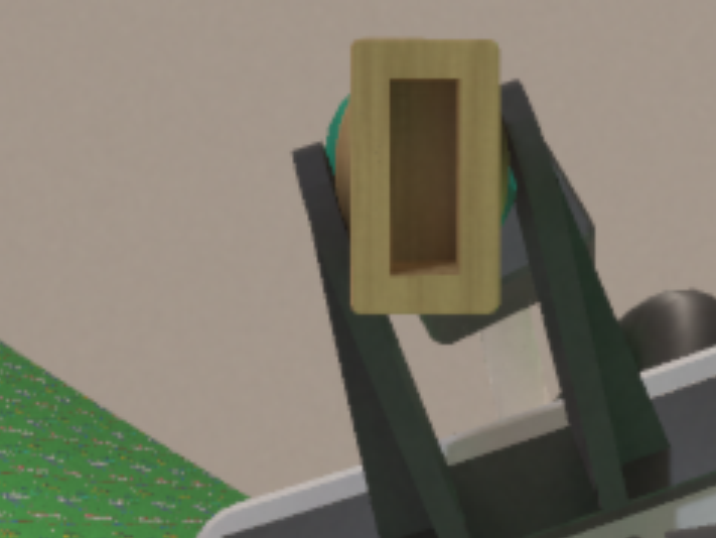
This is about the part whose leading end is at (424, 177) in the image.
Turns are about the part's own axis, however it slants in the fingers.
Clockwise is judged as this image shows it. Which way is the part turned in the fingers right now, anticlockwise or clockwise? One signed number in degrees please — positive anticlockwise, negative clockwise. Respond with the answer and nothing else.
-18

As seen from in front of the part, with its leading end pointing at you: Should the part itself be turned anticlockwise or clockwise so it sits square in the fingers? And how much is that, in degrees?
18° anticlockwise

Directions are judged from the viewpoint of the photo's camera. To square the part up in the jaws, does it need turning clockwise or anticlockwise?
Anticlockwise

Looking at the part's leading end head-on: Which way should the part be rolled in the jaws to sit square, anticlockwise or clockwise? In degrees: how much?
18° anticlockwise
